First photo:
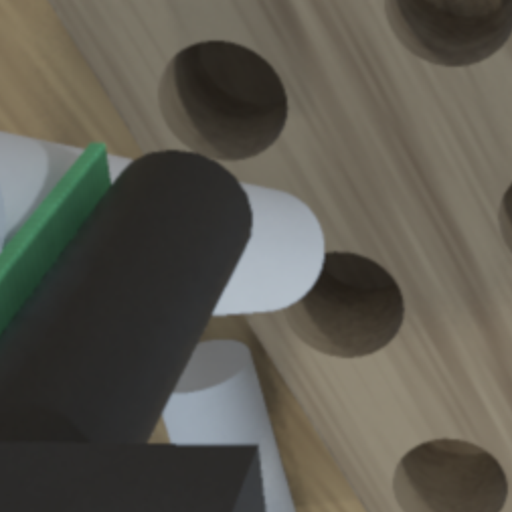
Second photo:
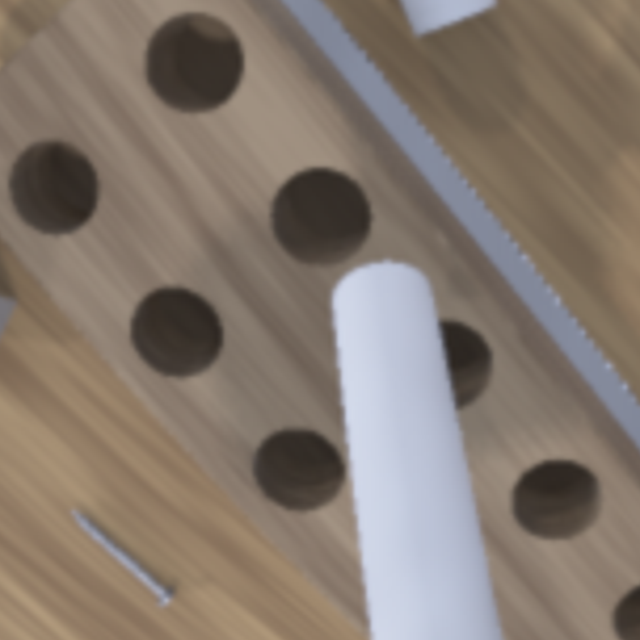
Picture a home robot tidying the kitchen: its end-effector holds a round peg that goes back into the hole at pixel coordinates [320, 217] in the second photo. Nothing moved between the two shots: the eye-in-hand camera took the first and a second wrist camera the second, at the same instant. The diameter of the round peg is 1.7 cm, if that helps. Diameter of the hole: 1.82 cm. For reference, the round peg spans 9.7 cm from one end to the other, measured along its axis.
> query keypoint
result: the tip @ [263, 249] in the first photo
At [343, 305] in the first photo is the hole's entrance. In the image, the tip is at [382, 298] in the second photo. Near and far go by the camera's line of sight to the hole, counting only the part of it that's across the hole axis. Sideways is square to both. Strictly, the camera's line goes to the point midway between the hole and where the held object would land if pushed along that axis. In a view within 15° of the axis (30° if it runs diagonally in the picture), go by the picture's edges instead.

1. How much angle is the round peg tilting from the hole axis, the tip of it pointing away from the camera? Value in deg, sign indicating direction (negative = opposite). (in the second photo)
-23

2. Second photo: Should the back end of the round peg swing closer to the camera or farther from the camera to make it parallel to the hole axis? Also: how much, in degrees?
23 degrees closer

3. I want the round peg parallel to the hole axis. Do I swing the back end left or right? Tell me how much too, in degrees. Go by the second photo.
18 degrees left

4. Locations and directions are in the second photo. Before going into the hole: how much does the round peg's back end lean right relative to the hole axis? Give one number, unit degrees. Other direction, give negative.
18

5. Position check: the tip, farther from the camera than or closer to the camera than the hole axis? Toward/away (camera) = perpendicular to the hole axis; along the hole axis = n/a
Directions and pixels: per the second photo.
farther

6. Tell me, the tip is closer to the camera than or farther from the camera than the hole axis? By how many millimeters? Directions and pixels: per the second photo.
7.1 mm farther
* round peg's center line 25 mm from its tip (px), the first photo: [205, 245]
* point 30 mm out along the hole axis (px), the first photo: [302, 420]
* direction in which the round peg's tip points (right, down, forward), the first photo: [0.06, 0.08, 1.00]
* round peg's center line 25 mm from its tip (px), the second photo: [399, 410]
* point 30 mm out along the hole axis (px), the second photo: [296, 261]
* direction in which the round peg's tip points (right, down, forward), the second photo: [-0.16, -0.71, 0.69]
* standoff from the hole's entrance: 10.0 mm
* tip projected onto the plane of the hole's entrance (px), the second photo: [386, 282]
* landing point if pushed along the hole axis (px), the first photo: [279, 217]
